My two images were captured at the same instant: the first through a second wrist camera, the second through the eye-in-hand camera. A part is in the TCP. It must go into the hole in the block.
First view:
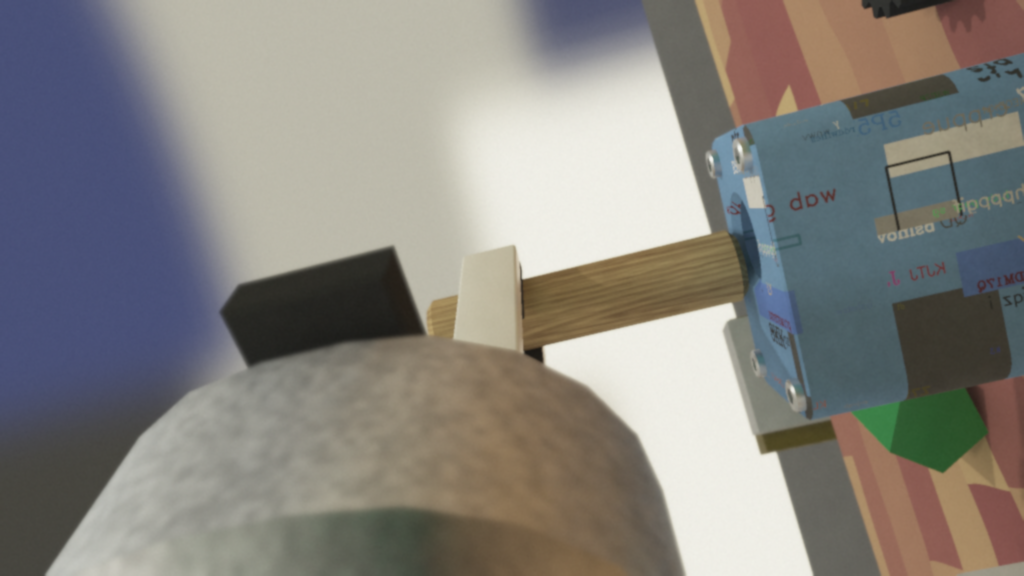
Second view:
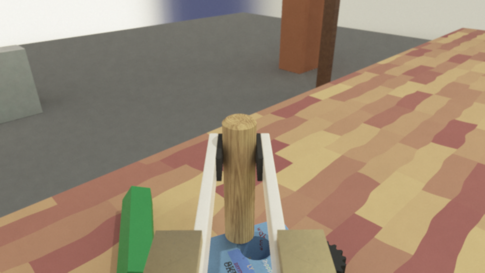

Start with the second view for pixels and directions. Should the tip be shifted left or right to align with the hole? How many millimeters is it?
right, 10 mm
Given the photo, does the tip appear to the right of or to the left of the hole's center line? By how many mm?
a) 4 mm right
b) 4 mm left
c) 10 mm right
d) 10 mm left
d
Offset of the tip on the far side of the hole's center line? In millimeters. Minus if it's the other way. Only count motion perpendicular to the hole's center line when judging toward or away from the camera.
7
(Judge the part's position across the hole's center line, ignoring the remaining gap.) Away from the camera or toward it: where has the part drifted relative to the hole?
Away from it
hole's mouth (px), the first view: (745, 241)
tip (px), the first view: (739, 263)
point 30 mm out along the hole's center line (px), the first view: (610, 273)
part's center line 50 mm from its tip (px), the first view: (532, 312)
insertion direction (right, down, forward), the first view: [0.97, -0.23, -0.11]
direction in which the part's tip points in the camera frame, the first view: [0.97, -0.23, -0.11]
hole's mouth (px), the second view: (256, 245)
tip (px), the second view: (239, 235)
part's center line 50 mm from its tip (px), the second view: (239, 162)
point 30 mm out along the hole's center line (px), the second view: (257, 202)
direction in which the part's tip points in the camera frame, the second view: [0.00, 0.89, 0.46]
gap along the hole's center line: 0 mm
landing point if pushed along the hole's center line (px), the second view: (239, 235)
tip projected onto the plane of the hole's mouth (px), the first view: (740, 263)
